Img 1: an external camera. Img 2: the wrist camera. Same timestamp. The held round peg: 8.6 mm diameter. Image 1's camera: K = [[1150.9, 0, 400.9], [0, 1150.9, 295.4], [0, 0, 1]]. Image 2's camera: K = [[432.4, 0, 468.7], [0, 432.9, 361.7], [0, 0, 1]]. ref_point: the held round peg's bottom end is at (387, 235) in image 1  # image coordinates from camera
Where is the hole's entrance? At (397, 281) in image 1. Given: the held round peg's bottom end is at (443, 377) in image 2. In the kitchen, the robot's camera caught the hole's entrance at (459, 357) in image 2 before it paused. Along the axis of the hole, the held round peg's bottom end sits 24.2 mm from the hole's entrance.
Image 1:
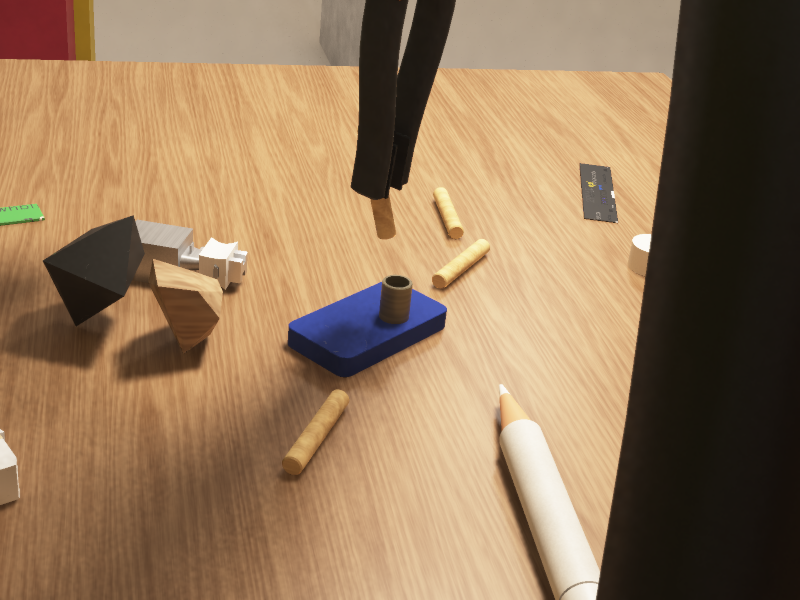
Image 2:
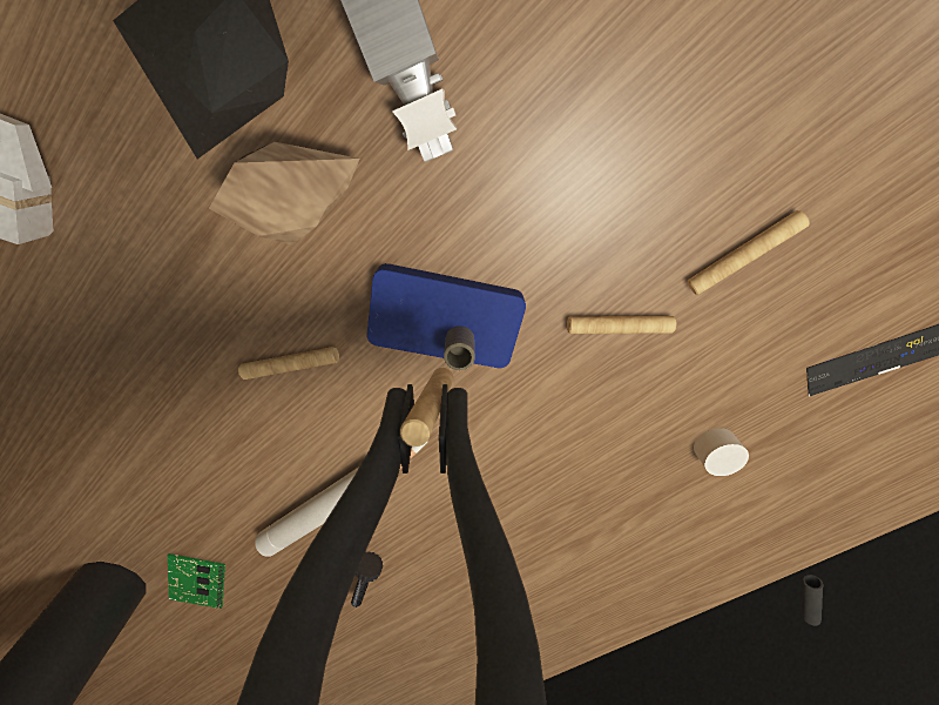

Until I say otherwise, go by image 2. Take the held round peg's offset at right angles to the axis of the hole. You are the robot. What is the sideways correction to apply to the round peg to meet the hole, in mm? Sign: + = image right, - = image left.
+6.3 mm

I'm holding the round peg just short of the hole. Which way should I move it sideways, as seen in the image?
Right.

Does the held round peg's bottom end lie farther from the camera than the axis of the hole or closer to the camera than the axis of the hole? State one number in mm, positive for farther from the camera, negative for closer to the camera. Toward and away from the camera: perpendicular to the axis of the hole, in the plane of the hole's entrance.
-4.1

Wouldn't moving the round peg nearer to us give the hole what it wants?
No

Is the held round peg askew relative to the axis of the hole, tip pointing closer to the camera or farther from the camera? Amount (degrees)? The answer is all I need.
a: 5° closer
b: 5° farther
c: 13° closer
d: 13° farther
d

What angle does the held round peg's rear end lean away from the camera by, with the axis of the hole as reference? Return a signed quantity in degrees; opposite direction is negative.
-13

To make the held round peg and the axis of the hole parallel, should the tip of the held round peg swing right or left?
Left

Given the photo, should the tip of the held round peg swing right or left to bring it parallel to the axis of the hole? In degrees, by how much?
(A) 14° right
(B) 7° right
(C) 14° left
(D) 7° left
D
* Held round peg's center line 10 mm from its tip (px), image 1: (383, 215)
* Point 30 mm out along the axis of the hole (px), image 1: (403, 222)
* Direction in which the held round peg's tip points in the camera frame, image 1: [0.16, 0.88, 0.46]
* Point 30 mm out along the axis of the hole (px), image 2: (457, 394)
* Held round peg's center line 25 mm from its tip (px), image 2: (431, 399)
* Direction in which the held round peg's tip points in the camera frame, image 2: [0.10, -0.28, 0.96]
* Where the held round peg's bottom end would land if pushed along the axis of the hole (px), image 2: (445, 348)
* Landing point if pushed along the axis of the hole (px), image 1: (382, 283)
